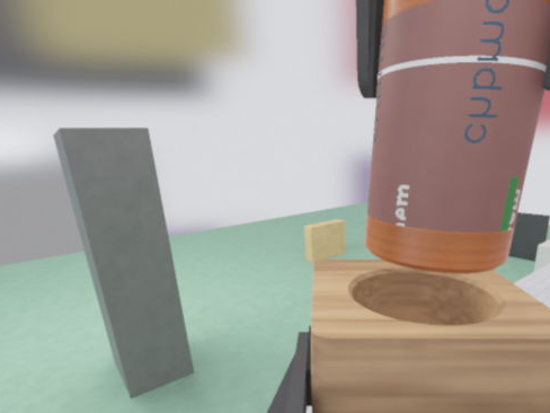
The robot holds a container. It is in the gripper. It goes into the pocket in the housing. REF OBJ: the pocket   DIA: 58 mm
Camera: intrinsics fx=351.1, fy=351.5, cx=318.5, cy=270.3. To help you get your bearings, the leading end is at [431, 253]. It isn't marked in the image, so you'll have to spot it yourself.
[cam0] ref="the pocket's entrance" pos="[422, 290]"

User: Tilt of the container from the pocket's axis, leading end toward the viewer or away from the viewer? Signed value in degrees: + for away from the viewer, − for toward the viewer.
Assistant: -1

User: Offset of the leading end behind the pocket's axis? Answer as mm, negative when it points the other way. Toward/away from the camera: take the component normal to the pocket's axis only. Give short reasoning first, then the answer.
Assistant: Leading end at [431, 253], pocket at [422, 290]
Gap along the axis ≈ 17.3 mm
Pushed straight in, it lands at [427, 294]
Its miss has a component of 2.9 px toward the viewer
Scale that way ≈ 0.89 px/mm
Offset = 2.9 / 0.89 = 3.3 mm
Answer: -3.3

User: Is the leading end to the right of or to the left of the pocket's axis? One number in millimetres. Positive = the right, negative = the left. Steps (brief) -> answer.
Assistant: Leading end at [431, 253], pocket at [422, 290]
Gap along the axis ≈ 17.3 mm
Pushed straight in, it lands at [427, 294]
Its miss has a component of 5.1 px to the right
Scale that way ≈ 2.55 px/mm
Offset = 5.1 / 2.55 = 2.0 mm
Answer: 2.0

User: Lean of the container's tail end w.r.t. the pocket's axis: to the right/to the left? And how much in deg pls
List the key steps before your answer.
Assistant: Leading end at [431, 253]
50 mm back along its center line: [451, 113]
If it were straight, that would be at [446, 112]
The difference has a component of 5.6 px to the right
At about 3.08 px/mm, that's 5.6 / 3.08 = 1.8 mm
Its tail end leans asin(1.8 / 50) = 2° that way, so its leading end points to the left
Answer: 2 degrees right
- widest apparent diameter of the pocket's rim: 148 px
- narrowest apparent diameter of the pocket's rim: 52 px
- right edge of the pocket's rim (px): [499, 299]
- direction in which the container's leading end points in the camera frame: [-0.04, 0.95, 0.32]
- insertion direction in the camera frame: [0.00, 0.95, 0.32]
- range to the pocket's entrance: 15.2 cm
